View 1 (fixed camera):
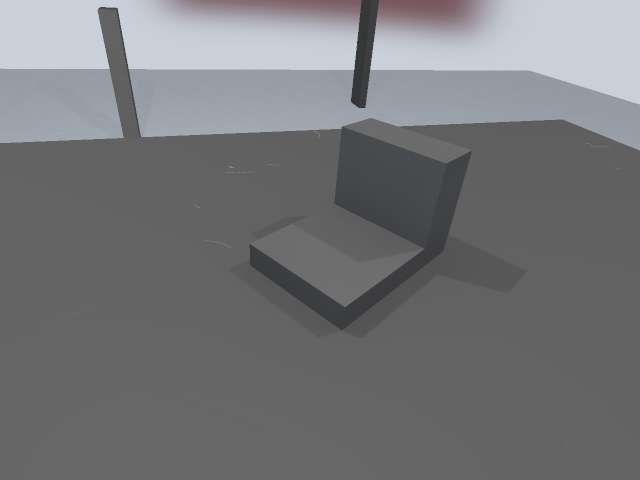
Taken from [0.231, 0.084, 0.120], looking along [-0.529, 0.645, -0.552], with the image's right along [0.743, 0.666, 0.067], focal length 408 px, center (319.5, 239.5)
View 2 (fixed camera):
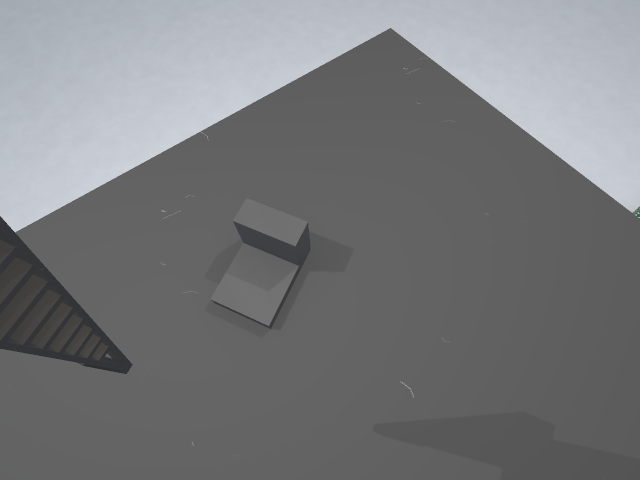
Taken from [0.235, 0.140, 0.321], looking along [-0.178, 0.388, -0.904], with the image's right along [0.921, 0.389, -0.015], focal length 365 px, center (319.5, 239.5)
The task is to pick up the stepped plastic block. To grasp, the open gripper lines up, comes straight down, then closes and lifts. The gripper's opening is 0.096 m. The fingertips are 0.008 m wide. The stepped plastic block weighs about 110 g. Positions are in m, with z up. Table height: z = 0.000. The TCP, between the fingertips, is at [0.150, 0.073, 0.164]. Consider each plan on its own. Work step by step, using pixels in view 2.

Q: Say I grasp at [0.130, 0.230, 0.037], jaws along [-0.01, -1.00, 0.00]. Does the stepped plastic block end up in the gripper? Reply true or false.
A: Open fingertips: [223, 301] and [276, 205]
Their height above the table: 0.037 m
Way in: clear.
The fingers overlap it by 0.019 m from their tips.
Width at the pads: 0.023 m
Once gripped, the pads press on it head-on.
Weight: about 110 g
Center of mass: [268, 253], 0.017 m horizontally from the middle of where it's gripped
The pads can hold that.
Answer: true

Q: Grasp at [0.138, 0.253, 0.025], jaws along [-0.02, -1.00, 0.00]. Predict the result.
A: Open fingertips: [248, 284] and [297, 196]
Their height above the table: 0.025 m
Way in: clear.
The fingers overlap it by 0.031 m from their tips.
Width at the pads: 0.023 m
Once gripped, the pads press on it head-on.
Weight: about 110 g
Center of mass: [268, 253], 0.014 m horizontally from the middle of where it's gripped
The pads can hold that.
Answer: It's held firmly, and lifts cleanly.
